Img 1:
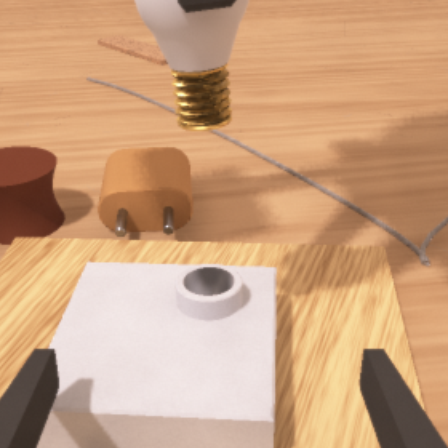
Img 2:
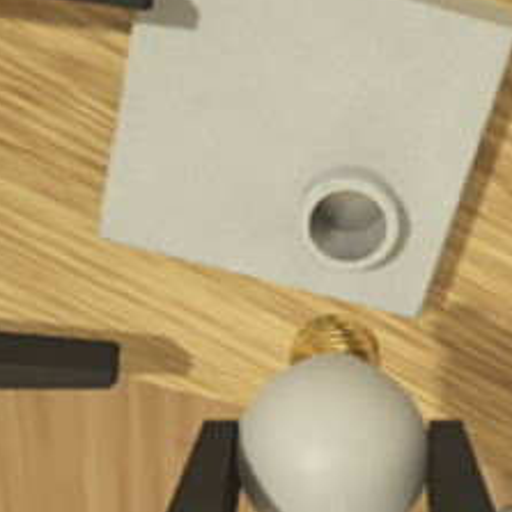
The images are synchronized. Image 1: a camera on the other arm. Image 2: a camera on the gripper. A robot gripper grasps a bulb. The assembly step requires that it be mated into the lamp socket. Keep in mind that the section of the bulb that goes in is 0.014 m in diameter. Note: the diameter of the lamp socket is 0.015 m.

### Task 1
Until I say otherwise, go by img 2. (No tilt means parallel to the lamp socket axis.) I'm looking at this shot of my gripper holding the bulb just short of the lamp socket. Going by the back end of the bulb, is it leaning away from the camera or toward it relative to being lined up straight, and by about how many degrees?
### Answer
Toward the camera, 4°

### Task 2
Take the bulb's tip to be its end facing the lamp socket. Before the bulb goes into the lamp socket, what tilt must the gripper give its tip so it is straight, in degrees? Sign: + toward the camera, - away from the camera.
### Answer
+4°

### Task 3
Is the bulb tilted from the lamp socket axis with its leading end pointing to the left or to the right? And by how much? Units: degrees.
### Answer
Left, 2°

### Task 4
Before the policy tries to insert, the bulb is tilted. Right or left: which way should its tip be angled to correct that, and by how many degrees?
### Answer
Right, 2 degrees

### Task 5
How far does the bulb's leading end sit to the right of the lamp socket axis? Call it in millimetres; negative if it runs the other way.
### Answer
-0.4

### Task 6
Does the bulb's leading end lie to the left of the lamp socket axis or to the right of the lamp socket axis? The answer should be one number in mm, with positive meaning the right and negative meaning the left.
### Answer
-0.4

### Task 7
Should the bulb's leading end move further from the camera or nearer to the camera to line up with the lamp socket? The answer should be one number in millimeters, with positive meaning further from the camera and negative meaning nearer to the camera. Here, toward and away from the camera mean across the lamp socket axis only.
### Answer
-0.2
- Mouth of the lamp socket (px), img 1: (208, 281)
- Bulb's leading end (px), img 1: (204, 122)
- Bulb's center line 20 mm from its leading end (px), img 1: (196, 35)
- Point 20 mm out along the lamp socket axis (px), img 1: (206, 219)
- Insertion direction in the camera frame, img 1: [0.02, 0.80, 0.61]
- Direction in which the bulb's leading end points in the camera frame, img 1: [0.09, 0.81, 0.59]
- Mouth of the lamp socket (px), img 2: (347, 226)
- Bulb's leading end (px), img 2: (334, 351)
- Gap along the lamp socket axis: 47.2 mm
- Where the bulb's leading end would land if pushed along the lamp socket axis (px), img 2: (345, 227)
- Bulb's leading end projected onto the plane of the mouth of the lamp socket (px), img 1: (209, 281)

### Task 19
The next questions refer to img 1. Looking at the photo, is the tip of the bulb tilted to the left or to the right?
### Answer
To the right.

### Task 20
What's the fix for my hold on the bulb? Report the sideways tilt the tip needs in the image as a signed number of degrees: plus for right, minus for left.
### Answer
-4°
